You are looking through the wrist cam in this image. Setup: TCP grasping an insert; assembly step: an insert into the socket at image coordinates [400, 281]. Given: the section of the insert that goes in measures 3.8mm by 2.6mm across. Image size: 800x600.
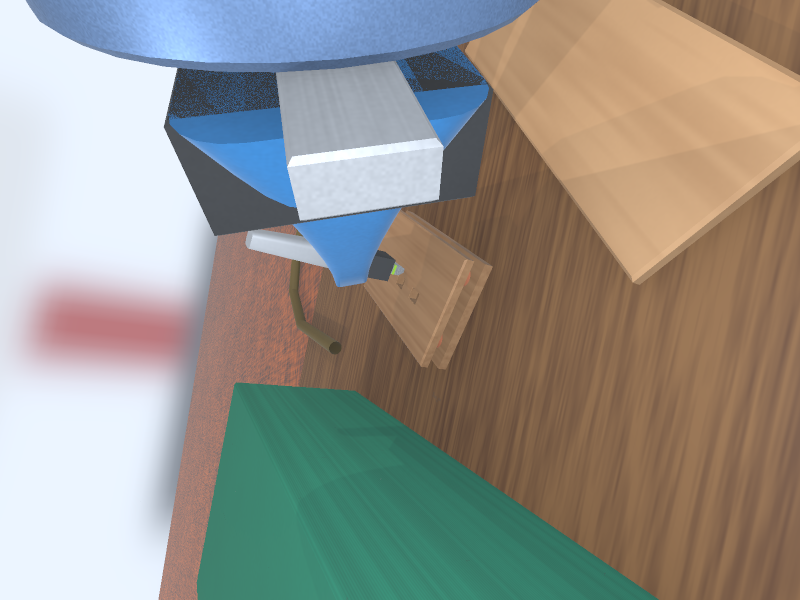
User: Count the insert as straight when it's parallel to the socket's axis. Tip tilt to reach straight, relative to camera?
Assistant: 7° toward the camera.

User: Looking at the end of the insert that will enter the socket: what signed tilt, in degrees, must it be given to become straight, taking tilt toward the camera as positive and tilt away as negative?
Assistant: 7°

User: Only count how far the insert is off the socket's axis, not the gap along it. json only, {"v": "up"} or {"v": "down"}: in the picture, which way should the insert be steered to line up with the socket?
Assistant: {"v": "down"}

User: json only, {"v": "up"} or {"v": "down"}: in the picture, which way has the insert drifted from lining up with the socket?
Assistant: {"v": "up"}

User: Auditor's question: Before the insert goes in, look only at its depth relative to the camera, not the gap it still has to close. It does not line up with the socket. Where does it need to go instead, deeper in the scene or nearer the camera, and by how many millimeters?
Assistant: Deeper in the scene, 1.0 mm

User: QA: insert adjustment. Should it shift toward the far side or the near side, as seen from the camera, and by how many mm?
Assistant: Far side, 1.0 mm

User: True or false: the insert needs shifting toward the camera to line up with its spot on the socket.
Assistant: False
